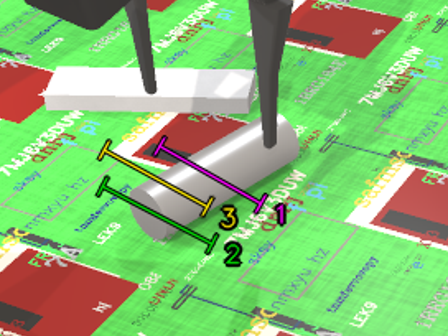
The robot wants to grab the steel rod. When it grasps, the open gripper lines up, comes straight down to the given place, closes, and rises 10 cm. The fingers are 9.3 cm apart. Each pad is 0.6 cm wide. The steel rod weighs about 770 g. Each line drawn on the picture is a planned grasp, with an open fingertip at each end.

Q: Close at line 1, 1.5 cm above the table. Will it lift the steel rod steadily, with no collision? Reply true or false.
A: true
